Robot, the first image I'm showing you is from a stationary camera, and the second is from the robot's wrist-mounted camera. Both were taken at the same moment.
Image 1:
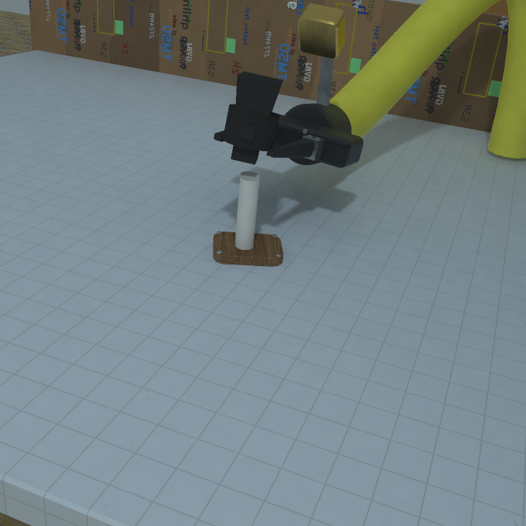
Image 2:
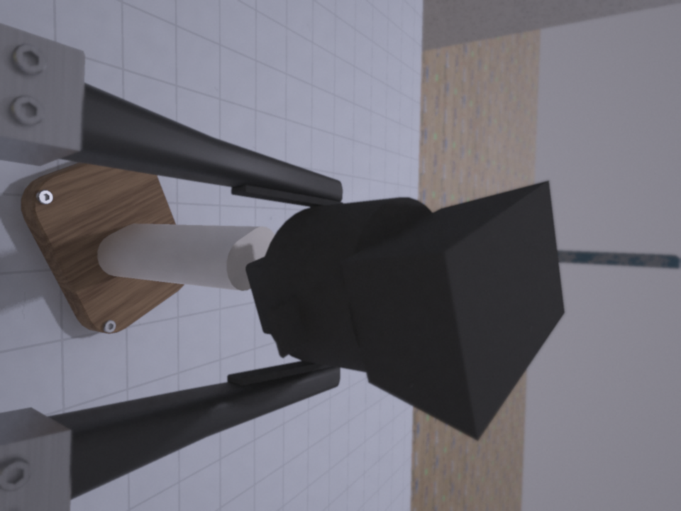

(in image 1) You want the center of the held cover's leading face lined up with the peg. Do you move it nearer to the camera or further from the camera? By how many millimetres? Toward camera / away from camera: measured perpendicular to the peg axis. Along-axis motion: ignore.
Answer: nearer, 2 mm

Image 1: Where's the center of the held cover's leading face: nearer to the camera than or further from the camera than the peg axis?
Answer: further

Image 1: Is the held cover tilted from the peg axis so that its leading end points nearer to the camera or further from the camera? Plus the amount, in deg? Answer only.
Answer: nearer, 7°

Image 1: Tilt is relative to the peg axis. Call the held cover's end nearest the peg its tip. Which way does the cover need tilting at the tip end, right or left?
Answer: Right

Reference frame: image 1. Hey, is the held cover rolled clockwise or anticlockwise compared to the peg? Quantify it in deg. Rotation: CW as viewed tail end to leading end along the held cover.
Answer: clockwise, 9°

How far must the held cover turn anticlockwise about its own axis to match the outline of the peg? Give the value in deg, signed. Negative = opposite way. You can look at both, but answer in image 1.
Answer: 9

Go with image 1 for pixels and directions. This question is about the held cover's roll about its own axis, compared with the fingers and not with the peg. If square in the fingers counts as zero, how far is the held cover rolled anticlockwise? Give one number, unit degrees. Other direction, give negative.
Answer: 21

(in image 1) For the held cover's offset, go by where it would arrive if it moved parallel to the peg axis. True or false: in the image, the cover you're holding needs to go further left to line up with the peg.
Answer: False

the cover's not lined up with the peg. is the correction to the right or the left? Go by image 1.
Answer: to the right
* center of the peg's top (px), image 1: (250, 176)
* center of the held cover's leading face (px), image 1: (244, 158)
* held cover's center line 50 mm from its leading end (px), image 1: (256, 101)
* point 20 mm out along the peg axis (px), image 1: (252, 154)
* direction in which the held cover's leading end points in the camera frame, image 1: [-0.21, 0.92, 0.34]
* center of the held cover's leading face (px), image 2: (290, 281)
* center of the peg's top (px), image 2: (254, 258)
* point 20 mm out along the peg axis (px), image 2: (304, 261)
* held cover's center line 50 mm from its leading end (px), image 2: (434, 286)
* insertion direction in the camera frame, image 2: [-0.85, -0.05, 0.52]
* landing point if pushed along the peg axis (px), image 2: (254, 278)
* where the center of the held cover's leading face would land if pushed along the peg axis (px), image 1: (243, 174)

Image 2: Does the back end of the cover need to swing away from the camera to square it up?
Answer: Yes
